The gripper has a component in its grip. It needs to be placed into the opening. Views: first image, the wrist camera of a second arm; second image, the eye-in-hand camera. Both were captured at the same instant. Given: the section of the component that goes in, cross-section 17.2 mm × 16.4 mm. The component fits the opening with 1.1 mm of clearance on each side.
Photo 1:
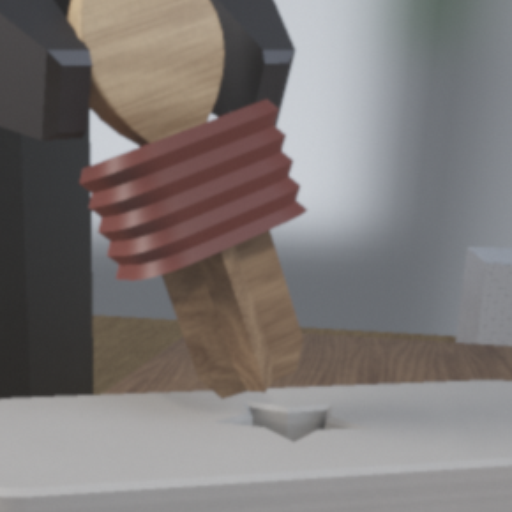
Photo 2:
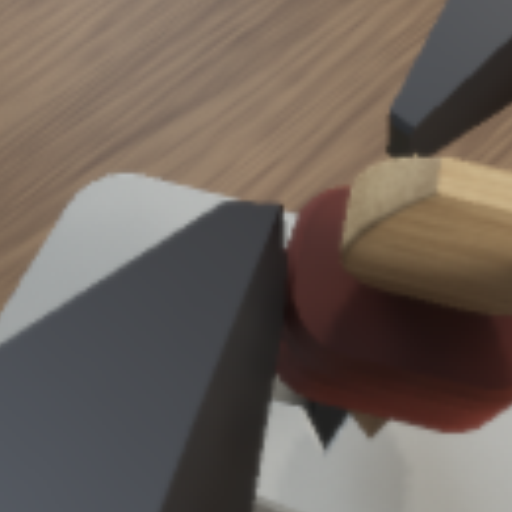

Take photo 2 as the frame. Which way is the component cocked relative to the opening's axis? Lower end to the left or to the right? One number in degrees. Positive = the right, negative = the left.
-15
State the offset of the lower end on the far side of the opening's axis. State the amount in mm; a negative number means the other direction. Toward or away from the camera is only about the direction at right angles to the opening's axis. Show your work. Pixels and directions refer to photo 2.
Photo 2: lower end at [352, 379], opening at [328, 373]
Photo 1: lower end at [256, 382], opening at [289, 418]
Let g be the gap along the axis, d the offset away from photo 2's camera, and s the offset to the right in photo 2
s ≈ 2.9 mm
In photo 2 it looks -1.9 mm out along the axis: 0.43 g + 0.9 d - 0.02 s = -1.9
In photo 1 it looks 5.5 mm out along the axis: 0.96 g - 0.13 d - 0.23 s = 5.5
Solving: g = 5.8 mm, d = -4.8 mm
Final answer: -4.8
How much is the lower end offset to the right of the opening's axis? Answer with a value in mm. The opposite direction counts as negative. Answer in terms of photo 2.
2.9
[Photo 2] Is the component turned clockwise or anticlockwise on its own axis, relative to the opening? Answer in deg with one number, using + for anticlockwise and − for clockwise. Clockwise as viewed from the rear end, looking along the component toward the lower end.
11
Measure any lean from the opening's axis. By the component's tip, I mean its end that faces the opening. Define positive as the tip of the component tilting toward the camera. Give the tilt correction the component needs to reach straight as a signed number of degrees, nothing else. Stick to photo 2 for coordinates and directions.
15
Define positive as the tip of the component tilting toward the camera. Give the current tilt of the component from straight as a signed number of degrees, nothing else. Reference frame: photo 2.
-15
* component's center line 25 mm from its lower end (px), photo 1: [205, 229]
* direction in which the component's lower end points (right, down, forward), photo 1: [0.33, 0.88, 0.34]
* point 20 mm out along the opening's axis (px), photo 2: [304, 309]
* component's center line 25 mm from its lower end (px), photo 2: [393, 324]
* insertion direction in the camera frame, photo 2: [0.23, 0.62, 0.75]
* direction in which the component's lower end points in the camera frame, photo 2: [-0.09, 0.50, 0.86]
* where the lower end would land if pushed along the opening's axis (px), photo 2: [357, 396]
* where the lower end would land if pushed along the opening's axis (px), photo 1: [254, 416]
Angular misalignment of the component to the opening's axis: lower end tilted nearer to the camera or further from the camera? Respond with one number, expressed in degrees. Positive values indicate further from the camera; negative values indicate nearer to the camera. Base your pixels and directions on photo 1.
6
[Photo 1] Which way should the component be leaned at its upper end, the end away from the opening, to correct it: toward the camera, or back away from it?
Back away from it
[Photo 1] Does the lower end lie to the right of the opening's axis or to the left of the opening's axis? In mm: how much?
left, 5.6 mm
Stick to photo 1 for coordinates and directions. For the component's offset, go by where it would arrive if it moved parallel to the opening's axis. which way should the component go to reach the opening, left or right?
right
